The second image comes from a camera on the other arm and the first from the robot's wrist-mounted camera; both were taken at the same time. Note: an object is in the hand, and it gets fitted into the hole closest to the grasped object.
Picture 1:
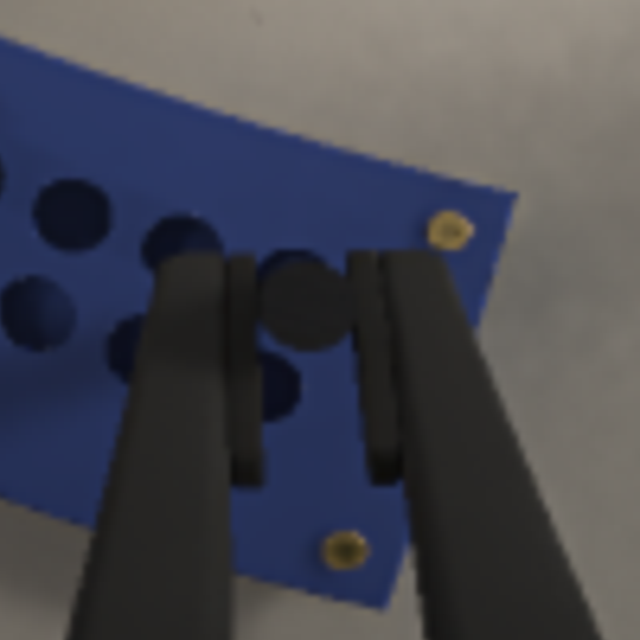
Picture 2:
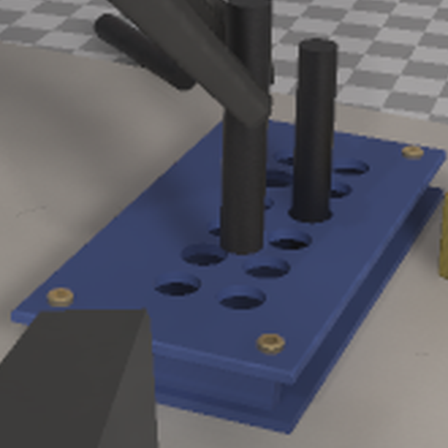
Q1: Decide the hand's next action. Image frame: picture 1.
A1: It's lined up and straight, so push it straight in.
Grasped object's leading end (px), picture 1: (296, 291)
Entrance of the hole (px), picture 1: (294, 286)
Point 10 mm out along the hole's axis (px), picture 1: (296, 289)
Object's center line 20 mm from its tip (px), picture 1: (301, 298)
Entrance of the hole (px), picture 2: (241, 297)
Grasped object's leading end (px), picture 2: (241, 244)
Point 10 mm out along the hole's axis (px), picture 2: (243, 239)
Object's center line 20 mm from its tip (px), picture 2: (245, 124)
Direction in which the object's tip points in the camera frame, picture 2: [-0.05, 0.94, 0.34]
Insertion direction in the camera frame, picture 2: [-0.05, 0.94, 0.34]
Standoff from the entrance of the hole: 9.1 mm
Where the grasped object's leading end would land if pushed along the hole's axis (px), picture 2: (239, 297)
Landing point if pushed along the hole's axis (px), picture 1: (295, 288)
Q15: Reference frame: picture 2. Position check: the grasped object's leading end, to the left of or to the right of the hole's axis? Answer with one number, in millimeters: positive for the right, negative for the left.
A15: -0.2
